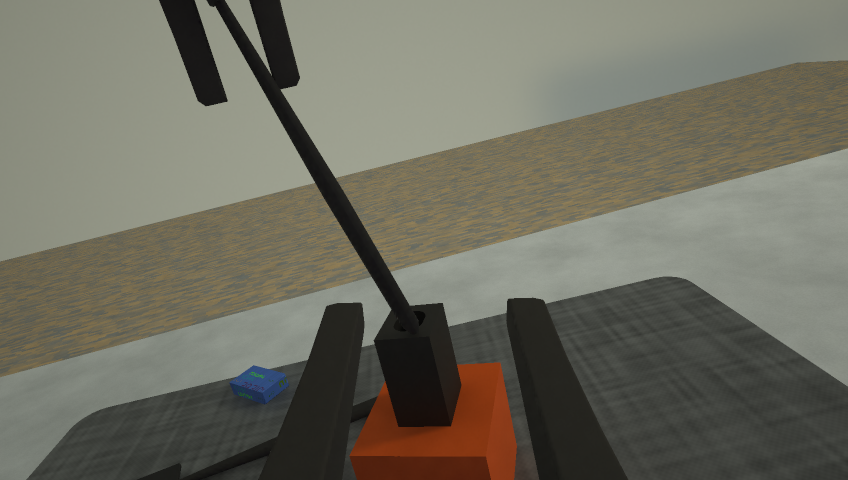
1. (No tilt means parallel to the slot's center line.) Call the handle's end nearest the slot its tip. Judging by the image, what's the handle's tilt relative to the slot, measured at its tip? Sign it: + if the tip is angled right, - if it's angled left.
13.3°

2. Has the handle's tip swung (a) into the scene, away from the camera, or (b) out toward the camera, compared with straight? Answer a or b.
a

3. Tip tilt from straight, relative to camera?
9.6° away from the camera.

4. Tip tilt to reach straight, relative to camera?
9.6° toward the camera.

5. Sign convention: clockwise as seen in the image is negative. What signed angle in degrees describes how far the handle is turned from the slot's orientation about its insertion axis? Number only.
35.8

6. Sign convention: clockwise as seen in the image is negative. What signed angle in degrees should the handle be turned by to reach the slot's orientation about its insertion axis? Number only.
-35.8

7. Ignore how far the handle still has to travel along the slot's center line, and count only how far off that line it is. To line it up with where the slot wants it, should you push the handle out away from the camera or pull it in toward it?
Push out

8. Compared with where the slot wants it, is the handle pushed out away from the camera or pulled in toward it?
Pulled in

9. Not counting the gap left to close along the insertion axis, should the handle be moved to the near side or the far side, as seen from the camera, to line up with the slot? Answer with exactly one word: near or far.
far
